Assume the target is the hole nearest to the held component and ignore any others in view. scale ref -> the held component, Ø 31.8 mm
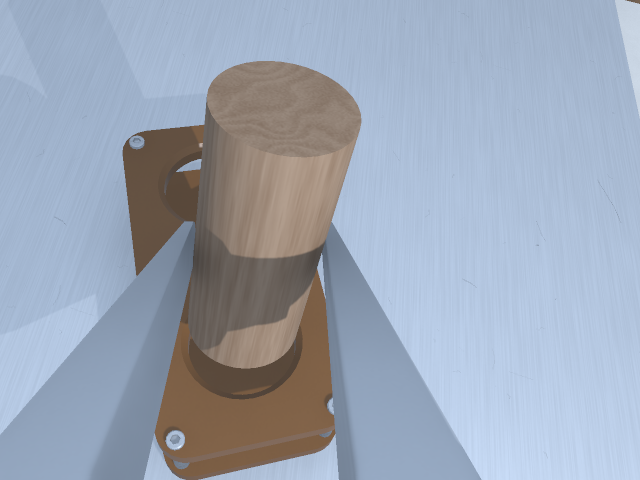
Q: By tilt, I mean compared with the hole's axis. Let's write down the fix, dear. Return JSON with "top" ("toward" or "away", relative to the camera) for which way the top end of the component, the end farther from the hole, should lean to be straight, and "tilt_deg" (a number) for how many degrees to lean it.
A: {"top": "toward", "tilt_deg": 11}
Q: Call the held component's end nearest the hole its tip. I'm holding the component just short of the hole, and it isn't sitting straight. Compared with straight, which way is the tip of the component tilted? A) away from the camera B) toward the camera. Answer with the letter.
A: B
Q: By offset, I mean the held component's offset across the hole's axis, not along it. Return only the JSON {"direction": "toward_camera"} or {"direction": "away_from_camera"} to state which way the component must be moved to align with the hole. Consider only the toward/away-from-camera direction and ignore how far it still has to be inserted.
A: {"direction": "toward_camera"}
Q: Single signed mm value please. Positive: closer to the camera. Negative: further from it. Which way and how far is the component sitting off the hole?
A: -0.7
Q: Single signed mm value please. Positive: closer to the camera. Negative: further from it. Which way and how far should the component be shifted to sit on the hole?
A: 0.7
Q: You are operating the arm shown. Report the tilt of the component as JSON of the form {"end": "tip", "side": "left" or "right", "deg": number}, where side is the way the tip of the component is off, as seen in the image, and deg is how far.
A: {"end": "tip", "side": "left", "deg": 5}
